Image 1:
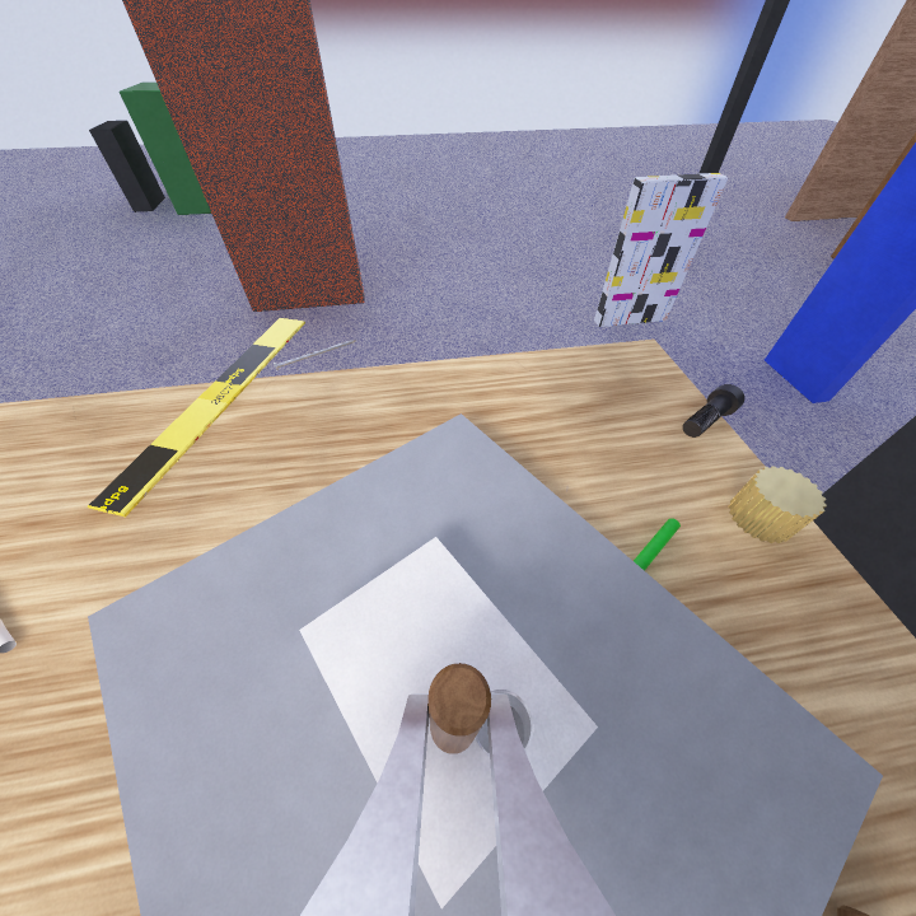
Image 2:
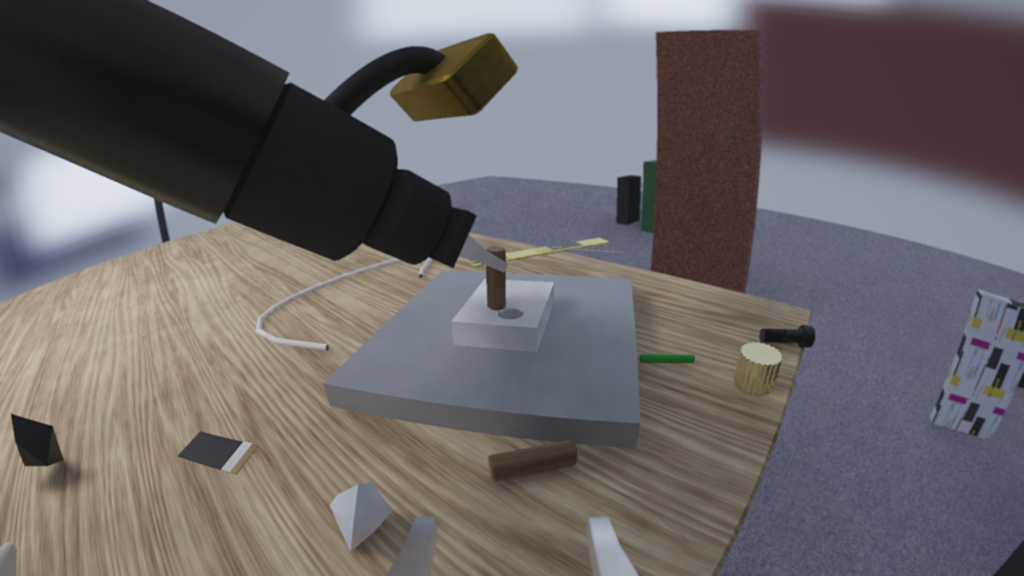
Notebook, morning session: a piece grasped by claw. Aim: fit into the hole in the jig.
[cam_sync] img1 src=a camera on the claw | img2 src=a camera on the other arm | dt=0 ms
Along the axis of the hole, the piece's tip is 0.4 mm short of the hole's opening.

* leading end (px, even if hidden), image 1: (453, 725)
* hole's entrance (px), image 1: (503, 723)
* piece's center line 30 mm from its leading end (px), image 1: (458, 703)
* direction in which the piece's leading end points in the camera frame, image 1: [-0.04, 0.65, 0.75]
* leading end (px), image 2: (496, 306)
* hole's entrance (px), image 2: (510, 313)
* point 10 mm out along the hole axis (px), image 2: (509, 297)
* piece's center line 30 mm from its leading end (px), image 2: (495, 259)
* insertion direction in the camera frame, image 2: [0.03, 0.93, 0.37]
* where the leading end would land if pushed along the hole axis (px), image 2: (496, 307)
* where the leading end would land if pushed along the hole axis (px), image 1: (453, 725)
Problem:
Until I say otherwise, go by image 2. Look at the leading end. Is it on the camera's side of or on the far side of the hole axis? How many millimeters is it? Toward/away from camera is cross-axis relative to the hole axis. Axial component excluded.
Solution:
far side, 9.8 mm
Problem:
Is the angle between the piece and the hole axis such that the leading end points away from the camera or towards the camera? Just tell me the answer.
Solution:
away
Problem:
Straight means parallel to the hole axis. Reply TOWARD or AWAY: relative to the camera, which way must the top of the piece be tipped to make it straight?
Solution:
AWAY
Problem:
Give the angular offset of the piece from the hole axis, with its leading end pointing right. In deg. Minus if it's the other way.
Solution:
-2
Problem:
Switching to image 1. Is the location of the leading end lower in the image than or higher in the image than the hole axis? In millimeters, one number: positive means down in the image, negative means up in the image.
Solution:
0.4
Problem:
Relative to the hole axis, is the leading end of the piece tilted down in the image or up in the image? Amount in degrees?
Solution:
0°
